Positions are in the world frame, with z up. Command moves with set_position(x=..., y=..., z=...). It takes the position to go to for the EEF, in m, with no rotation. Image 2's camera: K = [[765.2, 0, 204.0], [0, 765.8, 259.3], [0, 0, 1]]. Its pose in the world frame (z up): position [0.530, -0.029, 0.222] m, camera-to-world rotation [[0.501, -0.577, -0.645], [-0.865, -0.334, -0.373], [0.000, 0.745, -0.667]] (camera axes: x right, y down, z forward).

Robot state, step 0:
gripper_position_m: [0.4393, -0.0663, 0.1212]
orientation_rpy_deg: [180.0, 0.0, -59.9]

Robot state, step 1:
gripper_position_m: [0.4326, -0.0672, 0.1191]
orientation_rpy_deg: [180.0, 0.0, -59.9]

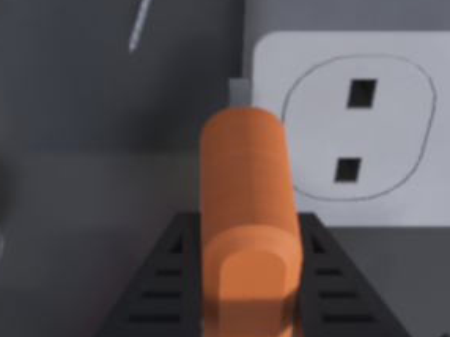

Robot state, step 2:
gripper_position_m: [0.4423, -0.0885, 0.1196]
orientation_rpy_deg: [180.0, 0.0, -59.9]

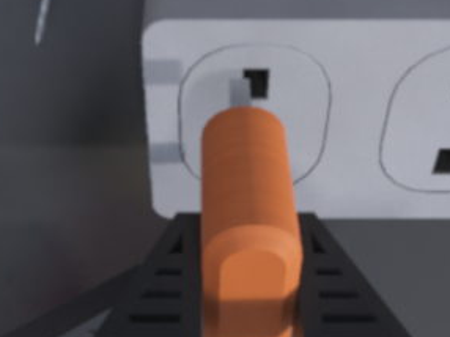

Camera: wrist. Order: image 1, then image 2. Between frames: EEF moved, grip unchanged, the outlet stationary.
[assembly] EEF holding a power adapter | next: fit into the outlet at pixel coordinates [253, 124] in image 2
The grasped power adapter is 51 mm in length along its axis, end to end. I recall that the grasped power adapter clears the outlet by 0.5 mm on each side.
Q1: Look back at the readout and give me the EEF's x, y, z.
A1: [0.4423, -0.0885, 0.1196]
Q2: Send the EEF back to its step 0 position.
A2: set_position(x=0.4393, y=-0.0663, z=0.1212)
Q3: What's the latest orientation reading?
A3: [180.0, 0.0, -59.9]
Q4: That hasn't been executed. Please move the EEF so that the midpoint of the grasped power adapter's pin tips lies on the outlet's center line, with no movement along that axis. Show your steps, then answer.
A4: Now at [0.4423, -0.0885, 0.1196]
Move by [-0.0010, -0.0052, 0.0000]
x: 0.4423 - 0.0010 = 0.4413
y: -0.0885 - 0.0052 = -0.0937
z: 0.1196 + 0.0000 = 0.1196
So: set_position(x=0.4413, y=-0.0937, z=0.1196)
